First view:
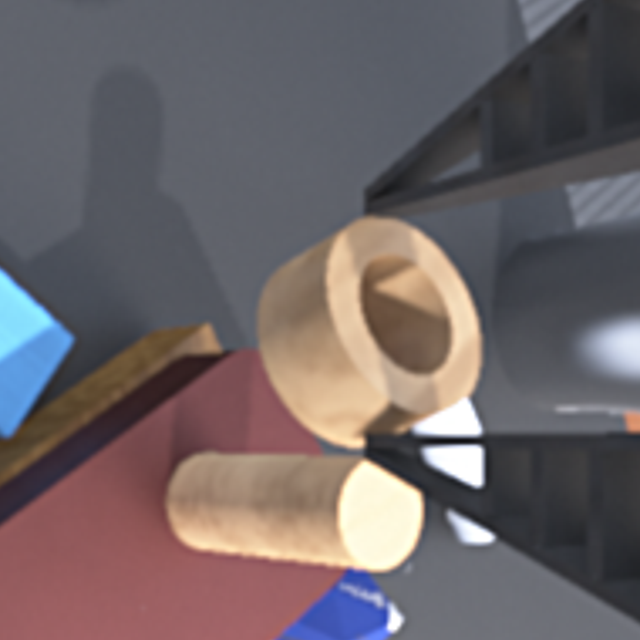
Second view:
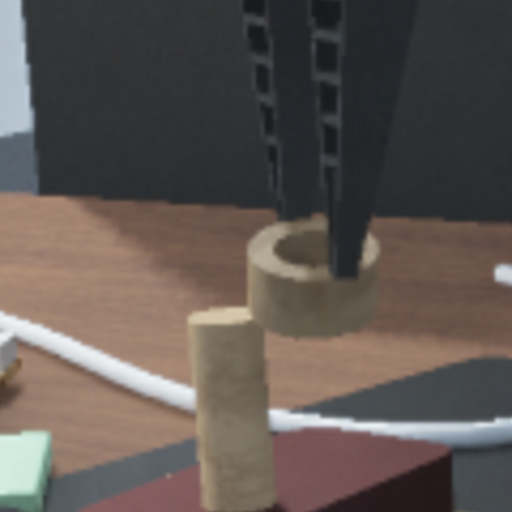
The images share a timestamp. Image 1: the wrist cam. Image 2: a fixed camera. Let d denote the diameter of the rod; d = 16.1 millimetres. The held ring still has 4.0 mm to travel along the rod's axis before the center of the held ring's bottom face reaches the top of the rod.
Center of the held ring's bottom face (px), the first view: (333, 351)
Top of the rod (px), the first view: (381, 513)
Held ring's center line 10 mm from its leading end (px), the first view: (385, 324)
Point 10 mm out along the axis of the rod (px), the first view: (433, 516)
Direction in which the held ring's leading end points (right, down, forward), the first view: [-0.57, 0.29, 0.77]
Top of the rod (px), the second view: (224, 316)
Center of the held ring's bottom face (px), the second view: (313, 308)
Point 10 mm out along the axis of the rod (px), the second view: (220, 270)
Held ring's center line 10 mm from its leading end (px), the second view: (313, 265)
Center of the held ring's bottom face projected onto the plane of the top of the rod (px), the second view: (314, 327)
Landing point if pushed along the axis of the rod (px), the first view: (313, 353)
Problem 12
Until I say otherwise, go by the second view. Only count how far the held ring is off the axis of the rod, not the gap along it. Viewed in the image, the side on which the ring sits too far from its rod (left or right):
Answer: Right
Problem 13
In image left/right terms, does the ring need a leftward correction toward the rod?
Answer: Yes
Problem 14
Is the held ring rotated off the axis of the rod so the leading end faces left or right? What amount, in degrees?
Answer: Left, 3°
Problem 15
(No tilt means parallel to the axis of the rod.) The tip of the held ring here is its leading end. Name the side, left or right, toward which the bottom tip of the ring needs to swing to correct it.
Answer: right
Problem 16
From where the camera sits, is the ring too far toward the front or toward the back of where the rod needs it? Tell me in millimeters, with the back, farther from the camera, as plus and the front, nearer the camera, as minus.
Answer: -18 mm
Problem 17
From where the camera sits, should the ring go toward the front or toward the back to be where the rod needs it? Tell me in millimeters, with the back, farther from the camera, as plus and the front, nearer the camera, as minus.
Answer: +18 mm
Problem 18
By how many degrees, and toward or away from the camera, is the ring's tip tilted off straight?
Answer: 17 degrees, away from the camera.
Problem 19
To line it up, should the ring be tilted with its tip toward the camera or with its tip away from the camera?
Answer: Tilt it 17° with its tip toward the camera.
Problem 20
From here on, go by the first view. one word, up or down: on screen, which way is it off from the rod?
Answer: up
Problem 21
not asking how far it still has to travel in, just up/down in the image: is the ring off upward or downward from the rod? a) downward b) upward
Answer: b
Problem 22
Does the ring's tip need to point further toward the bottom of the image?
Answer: No
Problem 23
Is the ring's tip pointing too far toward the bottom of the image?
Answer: Yes
